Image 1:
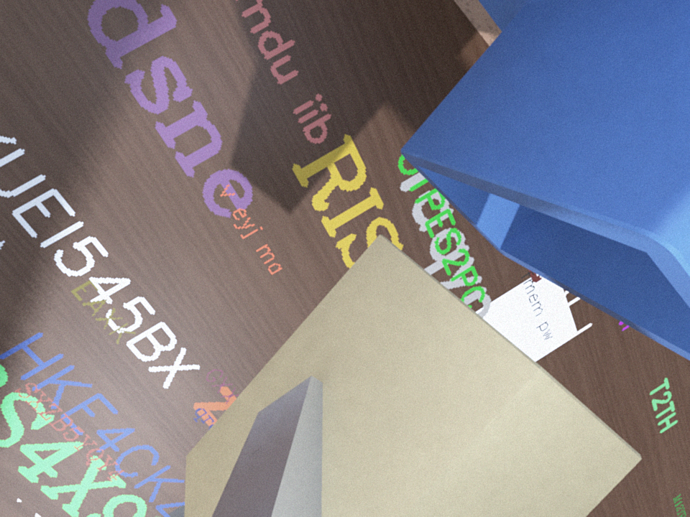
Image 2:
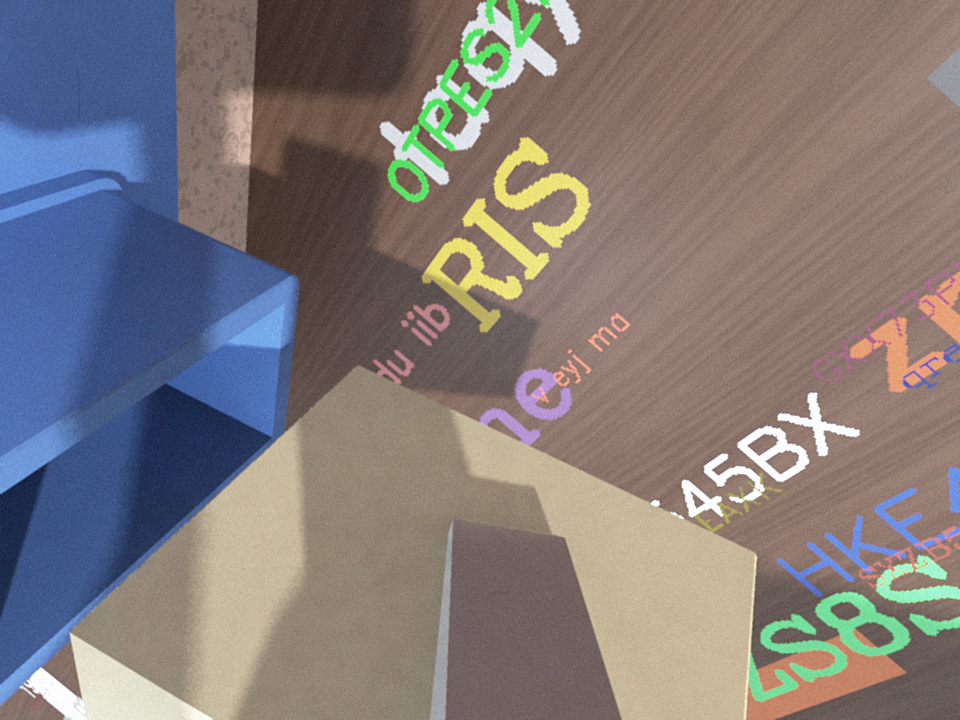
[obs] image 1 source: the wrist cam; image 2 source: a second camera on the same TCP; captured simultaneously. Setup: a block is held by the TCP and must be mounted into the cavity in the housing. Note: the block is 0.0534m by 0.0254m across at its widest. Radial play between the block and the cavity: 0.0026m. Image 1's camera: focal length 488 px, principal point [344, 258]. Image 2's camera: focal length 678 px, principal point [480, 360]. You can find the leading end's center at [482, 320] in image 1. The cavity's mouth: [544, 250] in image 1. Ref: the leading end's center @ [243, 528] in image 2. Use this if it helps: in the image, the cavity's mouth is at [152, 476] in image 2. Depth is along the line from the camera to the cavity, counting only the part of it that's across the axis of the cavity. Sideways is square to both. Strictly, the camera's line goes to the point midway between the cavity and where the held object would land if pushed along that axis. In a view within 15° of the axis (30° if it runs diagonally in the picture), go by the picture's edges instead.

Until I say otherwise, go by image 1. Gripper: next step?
It's lined up and straight, so push it straight in.
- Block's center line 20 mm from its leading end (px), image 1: [405, 404]
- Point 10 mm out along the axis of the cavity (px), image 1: [504, 293]
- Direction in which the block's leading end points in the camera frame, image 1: [0.65, -0.75, -0.08]
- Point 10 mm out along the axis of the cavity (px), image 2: [210, 507]
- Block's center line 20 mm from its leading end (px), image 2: [369, 596]
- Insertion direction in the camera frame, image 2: [-0.90, -0.41, 0.18]
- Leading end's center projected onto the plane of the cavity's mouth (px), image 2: [149, 478]
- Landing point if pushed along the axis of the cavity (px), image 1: [545, 250]

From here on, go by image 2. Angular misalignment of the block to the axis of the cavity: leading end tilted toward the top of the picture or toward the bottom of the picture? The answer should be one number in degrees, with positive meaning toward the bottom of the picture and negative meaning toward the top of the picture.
0
